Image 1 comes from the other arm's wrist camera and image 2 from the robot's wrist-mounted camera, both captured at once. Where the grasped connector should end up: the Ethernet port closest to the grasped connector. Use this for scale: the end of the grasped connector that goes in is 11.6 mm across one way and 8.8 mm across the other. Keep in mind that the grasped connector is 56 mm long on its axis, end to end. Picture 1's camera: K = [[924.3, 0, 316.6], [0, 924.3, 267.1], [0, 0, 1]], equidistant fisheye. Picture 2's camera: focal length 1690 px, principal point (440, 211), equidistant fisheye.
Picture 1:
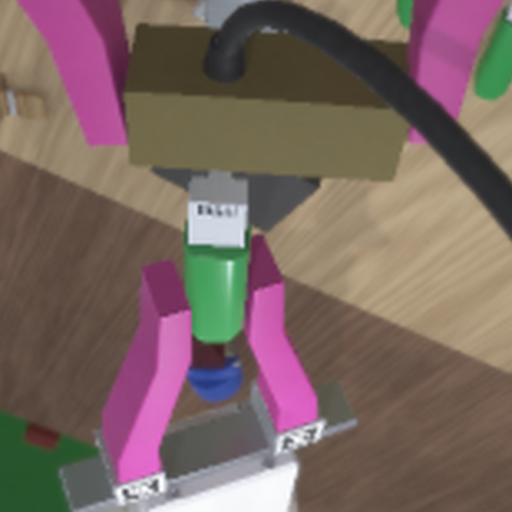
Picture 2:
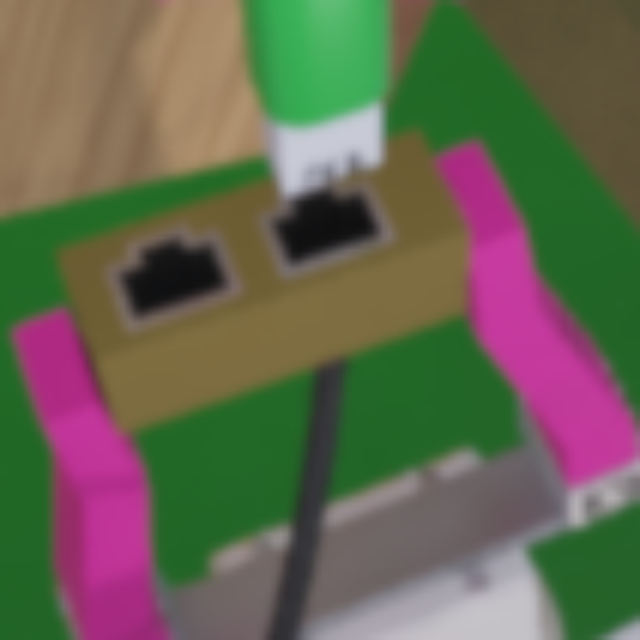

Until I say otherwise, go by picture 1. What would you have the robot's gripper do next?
It's lined up and straight, so guide it straight in.
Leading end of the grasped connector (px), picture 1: (218, 190)
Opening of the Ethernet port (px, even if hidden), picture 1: (221, 141)
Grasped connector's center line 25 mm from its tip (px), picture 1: (216, 258)
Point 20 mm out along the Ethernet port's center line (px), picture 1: (218, 205)
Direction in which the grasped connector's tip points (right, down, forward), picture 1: [0.11, -0.54, -0.84]
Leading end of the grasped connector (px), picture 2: (322, 157)
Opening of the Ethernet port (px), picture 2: (326, 228)
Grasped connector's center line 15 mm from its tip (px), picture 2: (318, 77)
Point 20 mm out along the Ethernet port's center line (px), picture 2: (320, 132)
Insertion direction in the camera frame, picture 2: [-0.02, 0.54, 0.84]
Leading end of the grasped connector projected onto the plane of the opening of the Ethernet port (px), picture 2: (327, 228)
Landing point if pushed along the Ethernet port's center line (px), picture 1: (220, 141)
